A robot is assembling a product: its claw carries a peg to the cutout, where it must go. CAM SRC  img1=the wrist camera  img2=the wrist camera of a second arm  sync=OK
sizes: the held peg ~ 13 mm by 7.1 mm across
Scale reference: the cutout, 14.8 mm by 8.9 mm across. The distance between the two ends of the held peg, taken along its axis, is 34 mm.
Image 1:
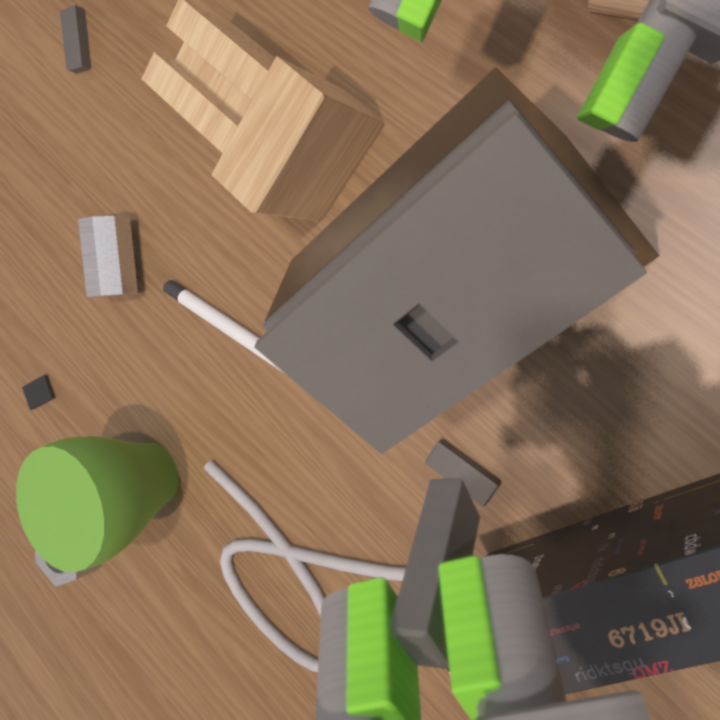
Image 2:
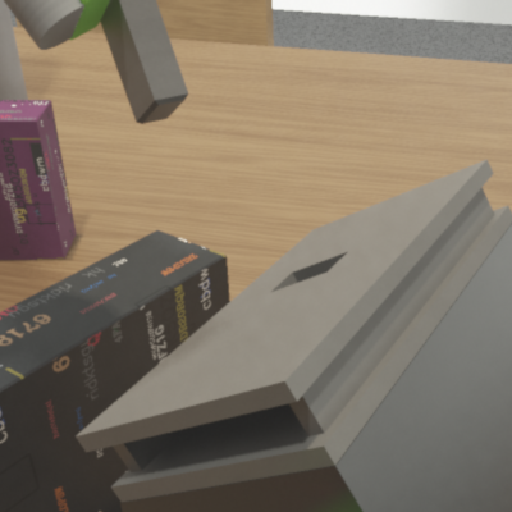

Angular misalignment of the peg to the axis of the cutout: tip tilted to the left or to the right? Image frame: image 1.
Right
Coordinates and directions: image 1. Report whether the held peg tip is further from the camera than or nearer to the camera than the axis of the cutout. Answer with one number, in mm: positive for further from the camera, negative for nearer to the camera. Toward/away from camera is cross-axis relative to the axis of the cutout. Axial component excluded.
17
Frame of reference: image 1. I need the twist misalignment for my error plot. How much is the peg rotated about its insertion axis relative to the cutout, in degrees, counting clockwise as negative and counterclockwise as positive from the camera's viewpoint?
-23°
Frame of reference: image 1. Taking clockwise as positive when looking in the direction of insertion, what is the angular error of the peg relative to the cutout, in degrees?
23°
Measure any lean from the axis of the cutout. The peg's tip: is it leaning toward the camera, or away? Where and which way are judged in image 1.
toward
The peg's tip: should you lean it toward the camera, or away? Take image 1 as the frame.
away
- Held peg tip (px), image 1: [456, 495]
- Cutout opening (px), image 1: [425, 333]
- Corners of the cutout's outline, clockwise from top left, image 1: [392, 324], [419, 303], [458, 341], [432, 361]
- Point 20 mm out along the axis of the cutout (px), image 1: [424, 378]
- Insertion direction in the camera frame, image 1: [0.10, -0.55, 0.83]
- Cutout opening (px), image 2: [308, 272]
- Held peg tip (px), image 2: [163, 112]
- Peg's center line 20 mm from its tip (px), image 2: [128, 12]
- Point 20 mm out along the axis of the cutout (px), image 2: [256, 179]
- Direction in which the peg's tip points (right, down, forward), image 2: [0.32, 0.94, 0.09]
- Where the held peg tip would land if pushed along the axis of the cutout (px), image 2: [261, 281]
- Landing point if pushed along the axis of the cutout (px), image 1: [452, 388]
